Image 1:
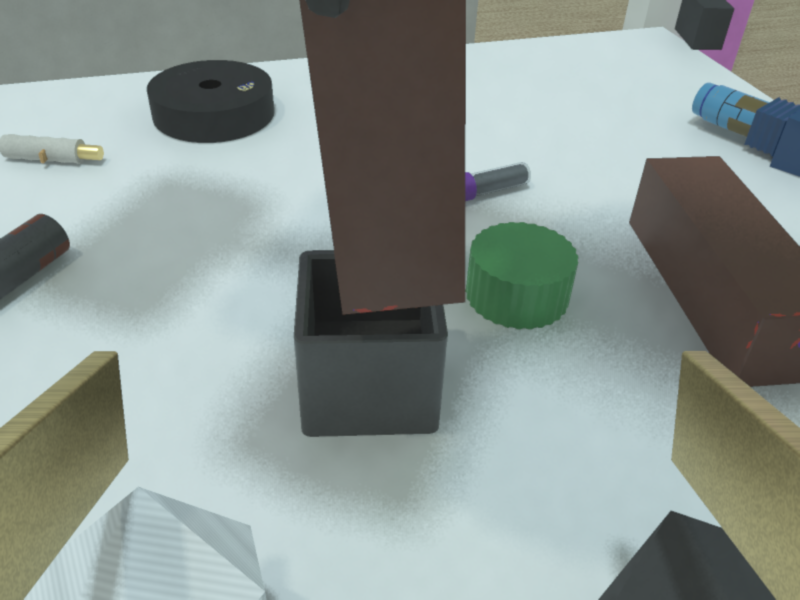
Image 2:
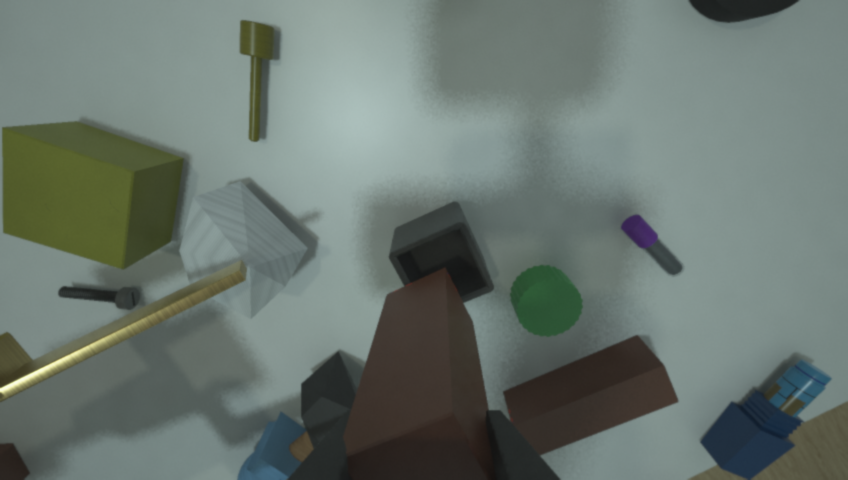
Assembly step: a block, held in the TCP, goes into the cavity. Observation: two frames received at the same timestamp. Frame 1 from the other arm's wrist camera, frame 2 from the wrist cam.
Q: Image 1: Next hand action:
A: Swing the block's back end 5° right, pivoting on its tip. Shift the block 6.8 mm left and 8.4 mm away from the camera. Then guide it straight in.

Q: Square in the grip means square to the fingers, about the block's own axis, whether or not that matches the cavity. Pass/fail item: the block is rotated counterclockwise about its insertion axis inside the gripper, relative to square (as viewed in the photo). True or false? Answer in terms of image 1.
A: True

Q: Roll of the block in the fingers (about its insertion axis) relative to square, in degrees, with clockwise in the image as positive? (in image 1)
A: -27°
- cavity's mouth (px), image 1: [369, 291]
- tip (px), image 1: [399, 272]
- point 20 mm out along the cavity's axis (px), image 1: [369, 222]
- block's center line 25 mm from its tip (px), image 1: [392, 174]
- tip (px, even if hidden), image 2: [430, 307]
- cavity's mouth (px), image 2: [442, 272]
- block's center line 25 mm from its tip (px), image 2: [428, 340]
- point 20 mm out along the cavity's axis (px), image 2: [444, 295]
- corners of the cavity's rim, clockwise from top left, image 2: [396, 257], [460, 229], [486, 287], [425, 312]
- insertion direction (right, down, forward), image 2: [0.00, -0.35, 0.94]
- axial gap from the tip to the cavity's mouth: 12.6 mm
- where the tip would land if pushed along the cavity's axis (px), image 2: [429, 292]
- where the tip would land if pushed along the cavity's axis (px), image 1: [397, 315]
